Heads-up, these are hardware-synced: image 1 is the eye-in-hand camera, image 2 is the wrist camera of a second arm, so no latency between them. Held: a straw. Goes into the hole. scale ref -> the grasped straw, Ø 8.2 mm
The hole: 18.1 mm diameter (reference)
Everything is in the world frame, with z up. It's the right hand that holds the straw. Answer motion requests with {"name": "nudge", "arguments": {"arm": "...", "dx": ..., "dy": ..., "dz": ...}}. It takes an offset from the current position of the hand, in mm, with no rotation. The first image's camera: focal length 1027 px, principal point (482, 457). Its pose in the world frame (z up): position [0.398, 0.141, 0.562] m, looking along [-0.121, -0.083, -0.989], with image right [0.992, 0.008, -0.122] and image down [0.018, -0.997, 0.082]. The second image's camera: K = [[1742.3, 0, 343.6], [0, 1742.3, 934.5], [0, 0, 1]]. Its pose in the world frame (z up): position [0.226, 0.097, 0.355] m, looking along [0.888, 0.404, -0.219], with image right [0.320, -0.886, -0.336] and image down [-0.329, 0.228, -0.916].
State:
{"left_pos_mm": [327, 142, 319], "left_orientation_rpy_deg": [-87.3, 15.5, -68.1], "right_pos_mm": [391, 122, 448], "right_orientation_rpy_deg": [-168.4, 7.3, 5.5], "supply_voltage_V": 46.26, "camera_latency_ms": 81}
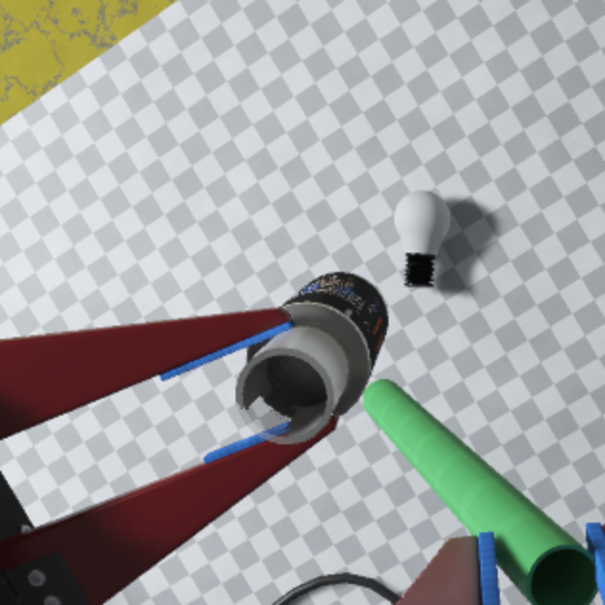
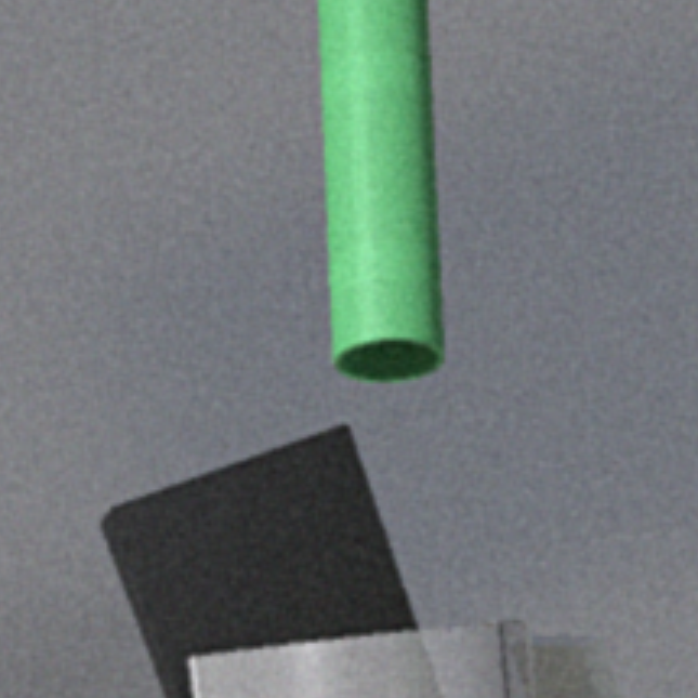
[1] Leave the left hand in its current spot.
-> {"name": "nudge", "arguments": {"arm": "left", "dx": 0, "dy": 0, "dz": 0}}
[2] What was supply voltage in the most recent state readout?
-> 46.26 V
